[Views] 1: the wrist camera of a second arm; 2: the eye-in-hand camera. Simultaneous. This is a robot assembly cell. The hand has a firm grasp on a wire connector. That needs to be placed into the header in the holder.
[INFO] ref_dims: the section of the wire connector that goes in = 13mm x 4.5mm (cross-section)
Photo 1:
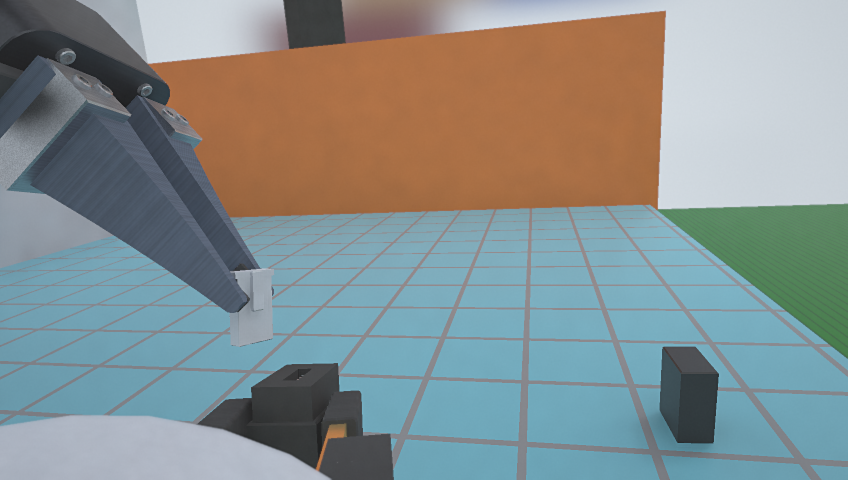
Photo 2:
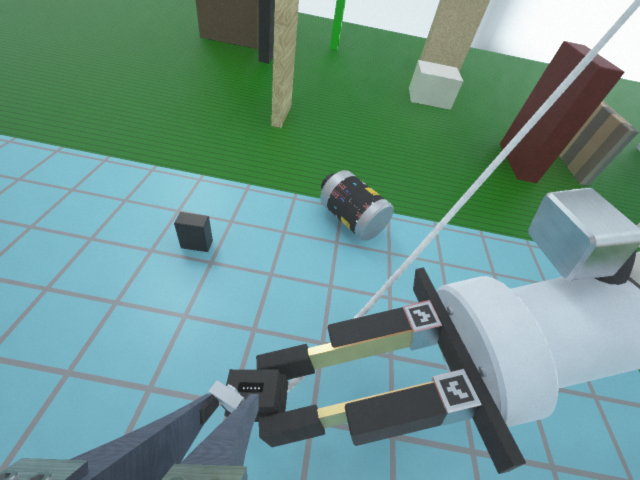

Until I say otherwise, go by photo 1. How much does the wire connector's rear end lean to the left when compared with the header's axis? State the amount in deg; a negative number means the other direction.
-1

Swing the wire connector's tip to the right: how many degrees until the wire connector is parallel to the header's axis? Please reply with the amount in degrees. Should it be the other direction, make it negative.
1

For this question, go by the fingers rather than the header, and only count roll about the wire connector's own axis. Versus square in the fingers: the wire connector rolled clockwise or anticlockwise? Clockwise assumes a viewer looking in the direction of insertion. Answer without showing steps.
Clockwise

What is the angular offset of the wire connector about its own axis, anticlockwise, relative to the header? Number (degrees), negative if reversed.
-27

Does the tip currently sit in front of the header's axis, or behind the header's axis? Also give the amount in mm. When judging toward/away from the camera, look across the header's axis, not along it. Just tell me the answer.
5 mm behind

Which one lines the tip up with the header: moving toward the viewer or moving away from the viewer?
Toward

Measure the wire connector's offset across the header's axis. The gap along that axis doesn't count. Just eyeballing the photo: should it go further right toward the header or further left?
It should go further right.

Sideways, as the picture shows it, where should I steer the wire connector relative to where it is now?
Further right
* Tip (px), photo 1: (252, 342)
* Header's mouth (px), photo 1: (297, 374)
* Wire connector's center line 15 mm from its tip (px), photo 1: (251, 295)
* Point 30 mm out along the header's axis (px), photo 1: (292, 279)
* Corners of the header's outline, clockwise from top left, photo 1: (281, 380), (298, 368), (312, 368), (297, 380)
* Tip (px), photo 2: (240, 411)
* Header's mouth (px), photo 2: (250, 387)
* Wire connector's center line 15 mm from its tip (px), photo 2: (231, 400)
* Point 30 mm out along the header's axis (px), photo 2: (233, 364)
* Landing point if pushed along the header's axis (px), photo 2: (246, 418)
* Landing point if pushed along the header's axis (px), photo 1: (254, 375)

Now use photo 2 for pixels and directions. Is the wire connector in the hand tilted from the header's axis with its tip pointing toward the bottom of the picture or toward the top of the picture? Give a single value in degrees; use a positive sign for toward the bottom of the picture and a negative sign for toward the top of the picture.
2

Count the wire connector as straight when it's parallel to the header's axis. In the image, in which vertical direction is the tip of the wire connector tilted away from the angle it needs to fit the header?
Down
